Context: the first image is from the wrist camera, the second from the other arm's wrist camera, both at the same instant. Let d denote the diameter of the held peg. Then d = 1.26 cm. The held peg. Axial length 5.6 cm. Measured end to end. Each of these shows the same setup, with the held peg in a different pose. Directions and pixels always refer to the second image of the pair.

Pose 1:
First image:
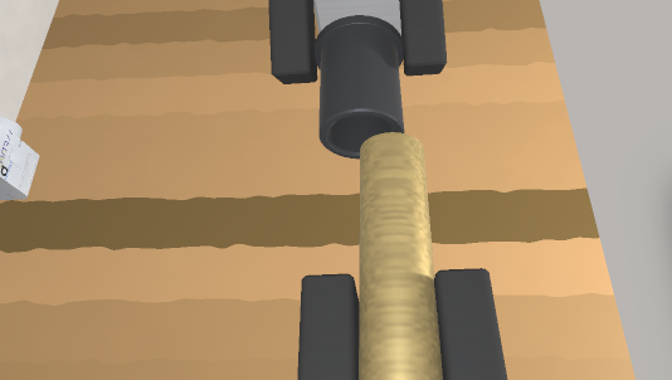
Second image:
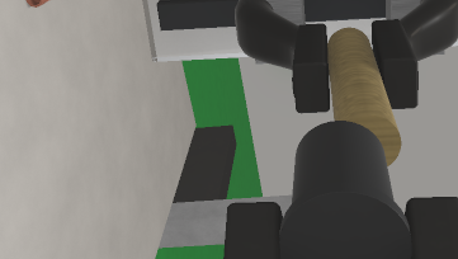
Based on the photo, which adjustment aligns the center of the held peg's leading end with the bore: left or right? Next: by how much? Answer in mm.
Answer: 6 mm left
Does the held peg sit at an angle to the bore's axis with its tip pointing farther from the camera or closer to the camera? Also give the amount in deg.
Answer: 1.2° closer
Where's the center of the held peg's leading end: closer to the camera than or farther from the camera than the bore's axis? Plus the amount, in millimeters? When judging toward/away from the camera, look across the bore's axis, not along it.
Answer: 1 mm closer
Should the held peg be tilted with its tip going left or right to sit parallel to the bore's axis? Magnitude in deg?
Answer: 1.6° left
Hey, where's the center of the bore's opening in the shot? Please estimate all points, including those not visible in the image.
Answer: x=340, y=159
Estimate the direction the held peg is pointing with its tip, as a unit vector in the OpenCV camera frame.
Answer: [-0.04, 0.30, -0.95]

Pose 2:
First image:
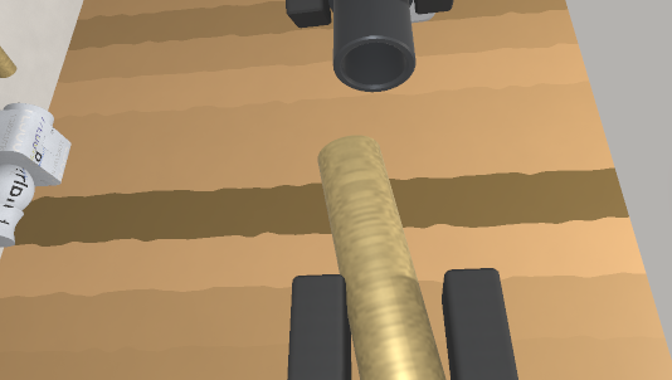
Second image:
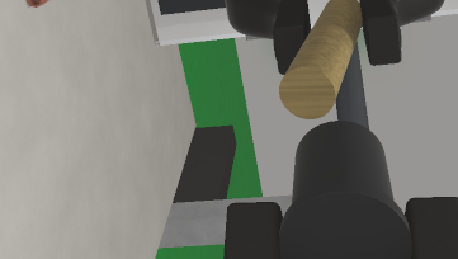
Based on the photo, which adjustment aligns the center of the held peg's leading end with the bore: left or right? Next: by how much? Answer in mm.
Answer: 7 mm right
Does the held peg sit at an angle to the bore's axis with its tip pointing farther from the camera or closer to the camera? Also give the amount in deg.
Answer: 0.5° farther
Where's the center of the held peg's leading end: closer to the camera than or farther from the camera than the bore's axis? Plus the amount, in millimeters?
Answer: 6 mm closer
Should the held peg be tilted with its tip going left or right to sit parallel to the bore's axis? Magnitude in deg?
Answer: 10.6° right
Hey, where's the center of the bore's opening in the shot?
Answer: x=340, y=159
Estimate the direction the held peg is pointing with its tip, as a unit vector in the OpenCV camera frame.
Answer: [-0.25, 0.33, -0.91]

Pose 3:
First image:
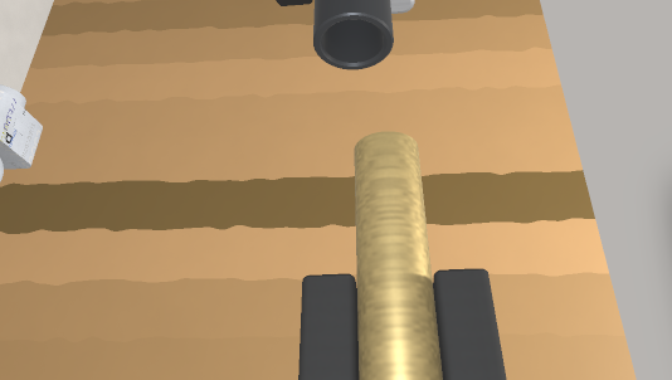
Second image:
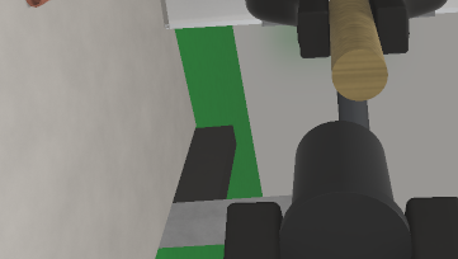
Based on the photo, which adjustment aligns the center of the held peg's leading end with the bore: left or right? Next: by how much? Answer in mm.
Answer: 6 mm left
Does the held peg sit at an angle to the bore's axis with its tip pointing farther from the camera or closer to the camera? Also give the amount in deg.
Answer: 0.0°
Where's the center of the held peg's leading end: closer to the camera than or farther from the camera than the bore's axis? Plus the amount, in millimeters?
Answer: 7 mm closer
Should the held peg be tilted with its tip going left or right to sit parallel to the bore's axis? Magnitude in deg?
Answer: 0.0°
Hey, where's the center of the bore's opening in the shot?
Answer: x=340, y=159
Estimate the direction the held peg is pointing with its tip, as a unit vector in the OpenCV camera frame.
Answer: [-0.07, 0.33, -0.94]
